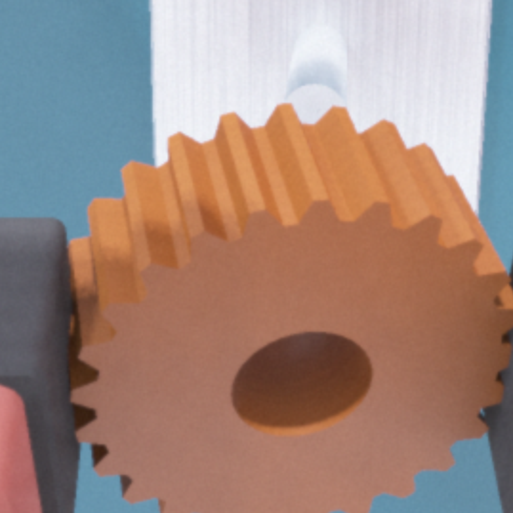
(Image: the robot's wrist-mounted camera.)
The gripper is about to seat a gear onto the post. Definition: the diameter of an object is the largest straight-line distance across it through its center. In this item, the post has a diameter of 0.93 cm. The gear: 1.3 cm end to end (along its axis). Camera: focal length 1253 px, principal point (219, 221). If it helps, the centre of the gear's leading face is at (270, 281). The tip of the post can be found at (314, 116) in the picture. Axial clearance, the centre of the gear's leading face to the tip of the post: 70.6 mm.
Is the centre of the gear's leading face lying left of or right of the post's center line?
left

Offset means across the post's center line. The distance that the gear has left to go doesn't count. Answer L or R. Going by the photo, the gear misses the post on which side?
L

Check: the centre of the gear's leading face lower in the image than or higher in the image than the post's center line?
higher

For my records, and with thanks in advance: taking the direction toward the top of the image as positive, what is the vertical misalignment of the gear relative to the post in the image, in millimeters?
+3.7 mm

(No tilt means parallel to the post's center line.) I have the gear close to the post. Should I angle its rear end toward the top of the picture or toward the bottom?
Top

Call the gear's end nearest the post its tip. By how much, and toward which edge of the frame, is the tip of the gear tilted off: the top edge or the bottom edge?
17.7° toward the top edge

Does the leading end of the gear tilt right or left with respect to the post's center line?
left

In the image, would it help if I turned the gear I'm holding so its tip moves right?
Yes

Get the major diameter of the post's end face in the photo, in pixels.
66 px

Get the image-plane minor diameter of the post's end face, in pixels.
63 px

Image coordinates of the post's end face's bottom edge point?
(313, 147)

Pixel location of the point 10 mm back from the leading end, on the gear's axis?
(294, 360)

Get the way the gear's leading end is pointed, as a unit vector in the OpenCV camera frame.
[-0.16, -0.60, 0.78]

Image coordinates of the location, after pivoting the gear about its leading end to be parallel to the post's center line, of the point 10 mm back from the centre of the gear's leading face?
(263, 328)

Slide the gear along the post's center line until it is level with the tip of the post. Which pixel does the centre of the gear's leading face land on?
(299, 90)
